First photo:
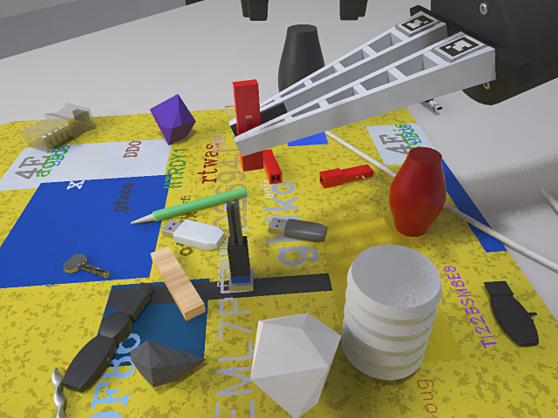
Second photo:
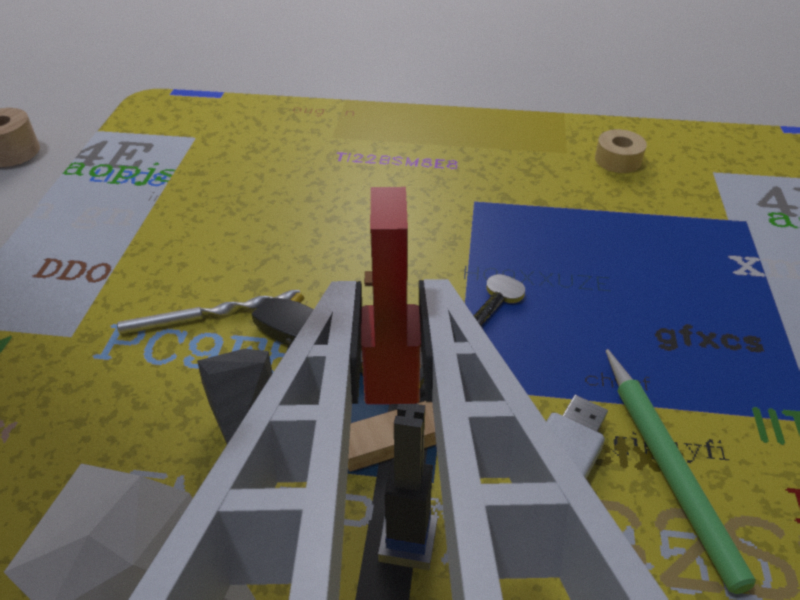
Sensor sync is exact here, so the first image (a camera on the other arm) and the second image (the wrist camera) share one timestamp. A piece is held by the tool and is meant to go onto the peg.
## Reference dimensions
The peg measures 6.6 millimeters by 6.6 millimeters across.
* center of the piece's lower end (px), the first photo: [251, 165]
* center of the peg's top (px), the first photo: [232, 204]
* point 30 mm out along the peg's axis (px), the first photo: [227, 157]
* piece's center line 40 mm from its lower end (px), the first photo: [245, 90]
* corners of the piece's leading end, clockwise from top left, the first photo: [240, 161], [260, 158], [264, 169], [243, 172]
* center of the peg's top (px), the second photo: [409, 414]
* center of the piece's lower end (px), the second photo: [391, 383]
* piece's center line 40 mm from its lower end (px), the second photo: [389, 225]
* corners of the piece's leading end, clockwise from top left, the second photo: [365, 364], [417, 363], [419, 404], [364, 405]
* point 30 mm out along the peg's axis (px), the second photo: [410, 326]
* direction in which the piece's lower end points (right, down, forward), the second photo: [0.00, 0.72, 0.69]
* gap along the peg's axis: 25.8 mm
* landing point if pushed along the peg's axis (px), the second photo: [393, 457]
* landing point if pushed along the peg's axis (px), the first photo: [255, 205]

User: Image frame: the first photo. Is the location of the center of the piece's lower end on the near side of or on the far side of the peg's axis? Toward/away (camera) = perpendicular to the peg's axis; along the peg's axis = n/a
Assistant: near side

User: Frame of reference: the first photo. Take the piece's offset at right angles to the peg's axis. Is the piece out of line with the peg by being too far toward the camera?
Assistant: Yes

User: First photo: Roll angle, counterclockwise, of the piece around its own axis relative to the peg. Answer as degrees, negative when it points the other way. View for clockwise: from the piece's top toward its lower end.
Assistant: 11.9

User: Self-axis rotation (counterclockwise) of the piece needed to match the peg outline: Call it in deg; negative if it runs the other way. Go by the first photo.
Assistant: -11.9
